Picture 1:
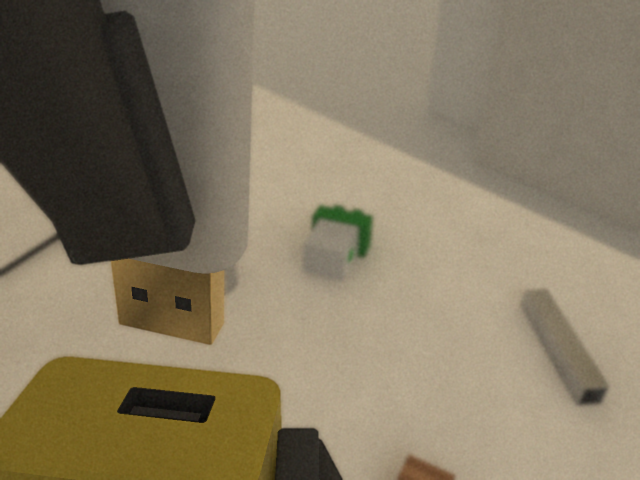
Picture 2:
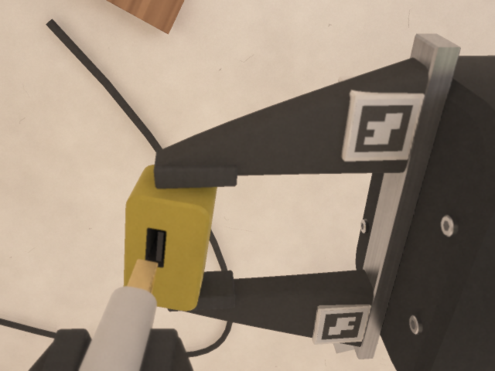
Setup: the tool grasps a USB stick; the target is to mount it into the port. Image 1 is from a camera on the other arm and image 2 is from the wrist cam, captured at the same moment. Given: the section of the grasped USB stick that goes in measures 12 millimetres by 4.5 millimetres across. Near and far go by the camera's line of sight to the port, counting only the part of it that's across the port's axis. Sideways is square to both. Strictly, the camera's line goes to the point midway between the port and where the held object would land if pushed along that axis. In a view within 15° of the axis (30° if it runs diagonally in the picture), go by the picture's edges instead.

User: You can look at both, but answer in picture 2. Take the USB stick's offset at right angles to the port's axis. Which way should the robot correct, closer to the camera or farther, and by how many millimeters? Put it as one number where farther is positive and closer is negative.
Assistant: +3 mm
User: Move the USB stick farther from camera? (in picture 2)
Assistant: Yes
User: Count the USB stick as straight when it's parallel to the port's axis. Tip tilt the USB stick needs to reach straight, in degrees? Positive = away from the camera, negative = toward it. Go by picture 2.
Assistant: -5°
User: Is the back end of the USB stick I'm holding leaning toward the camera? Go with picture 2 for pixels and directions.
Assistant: Yes.
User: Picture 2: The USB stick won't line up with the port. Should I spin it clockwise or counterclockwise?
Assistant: Spin it 4° counterclockwise.
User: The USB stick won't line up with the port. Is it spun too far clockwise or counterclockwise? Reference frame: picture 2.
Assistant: It's spun 4° too far clockwise.
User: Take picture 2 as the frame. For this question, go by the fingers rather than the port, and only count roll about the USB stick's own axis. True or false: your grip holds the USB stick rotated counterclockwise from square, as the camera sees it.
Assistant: False
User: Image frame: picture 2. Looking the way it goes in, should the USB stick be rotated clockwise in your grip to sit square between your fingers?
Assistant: No
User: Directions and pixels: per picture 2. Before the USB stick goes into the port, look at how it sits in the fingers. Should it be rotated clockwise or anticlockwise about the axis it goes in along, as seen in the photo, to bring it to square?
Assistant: It should be rotated anticlockwise.
